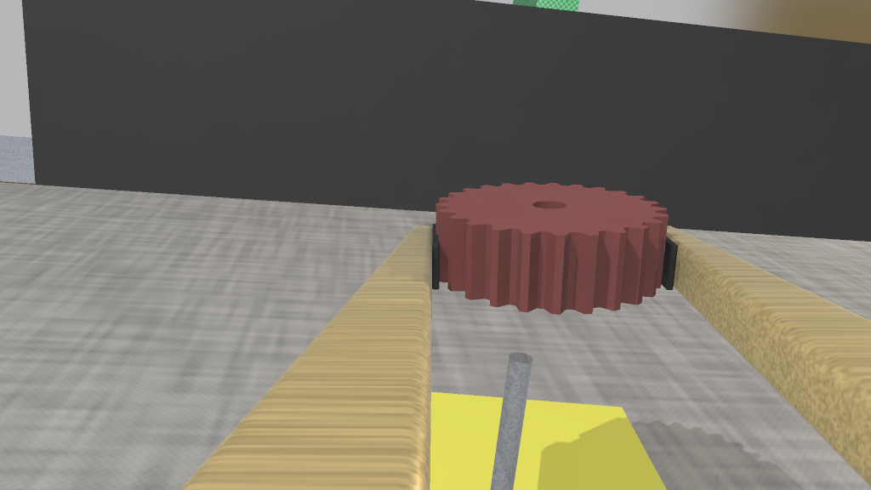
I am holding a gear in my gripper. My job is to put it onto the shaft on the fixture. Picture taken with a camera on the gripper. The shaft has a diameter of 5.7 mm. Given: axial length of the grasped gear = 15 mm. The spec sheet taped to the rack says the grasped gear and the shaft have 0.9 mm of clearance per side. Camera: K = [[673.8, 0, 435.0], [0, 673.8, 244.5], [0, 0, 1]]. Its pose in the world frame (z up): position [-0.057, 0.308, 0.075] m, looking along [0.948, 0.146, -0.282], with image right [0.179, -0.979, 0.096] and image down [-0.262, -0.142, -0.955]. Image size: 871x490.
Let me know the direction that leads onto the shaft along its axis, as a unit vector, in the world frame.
[0.00, 0.00, -1.00]
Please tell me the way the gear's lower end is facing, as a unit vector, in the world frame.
[0.02, -0.09, -1.00]
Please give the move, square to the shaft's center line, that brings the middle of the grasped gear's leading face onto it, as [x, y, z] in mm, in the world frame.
[5.3, 2.7, 0.0]
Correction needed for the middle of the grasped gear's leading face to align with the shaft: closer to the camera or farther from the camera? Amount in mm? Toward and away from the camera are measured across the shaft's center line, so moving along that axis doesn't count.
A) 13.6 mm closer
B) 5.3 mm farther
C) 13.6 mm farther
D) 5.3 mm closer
B
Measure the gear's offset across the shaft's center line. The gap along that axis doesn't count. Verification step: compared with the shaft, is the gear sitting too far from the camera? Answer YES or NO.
NO
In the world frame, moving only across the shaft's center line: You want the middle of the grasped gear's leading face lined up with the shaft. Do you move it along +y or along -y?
+y
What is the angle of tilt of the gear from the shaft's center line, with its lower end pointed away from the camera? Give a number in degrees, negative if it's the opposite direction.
+1.2
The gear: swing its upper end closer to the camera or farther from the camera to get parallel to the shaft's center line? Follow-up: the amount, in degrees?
farther, 1.2°
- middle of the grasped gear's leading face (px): [545, 272]
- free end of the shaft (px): [520, 357]
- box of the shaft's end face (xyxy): [509, 352, 532, 363]
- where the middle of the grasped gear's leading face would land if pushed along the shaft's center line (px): [531, 369]
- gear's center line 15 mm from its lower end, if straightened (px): [555, 206]
